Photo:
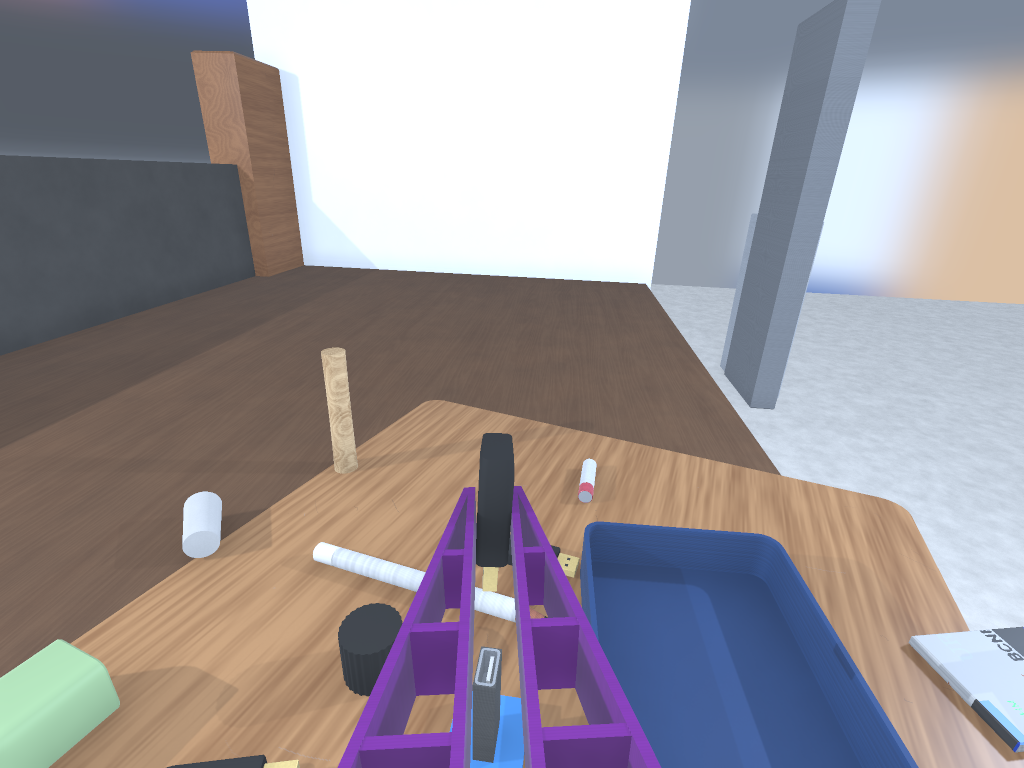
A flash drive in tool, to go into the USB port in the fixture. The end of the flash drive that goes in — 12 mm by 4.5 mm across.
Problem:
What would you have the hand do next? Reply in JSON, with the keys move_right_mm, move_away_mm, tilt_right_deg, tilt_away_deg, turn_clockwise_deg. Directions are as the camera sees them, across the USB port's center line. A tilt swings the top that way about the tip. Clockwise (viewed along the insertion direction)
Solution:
{"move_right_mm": 0.0, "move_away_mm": -0.1, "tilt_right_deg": -2, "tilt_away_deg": 1, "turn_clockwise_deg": 10}
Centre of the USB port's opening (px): [487, 666]
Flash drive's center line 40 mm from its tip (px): [496, 474]
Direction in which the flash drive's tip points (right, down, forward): [-0.07, 0.92, 0.40]
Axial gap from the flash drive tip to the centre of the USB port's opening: 41.1 mm
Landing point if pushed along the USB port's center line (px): [487, 666]
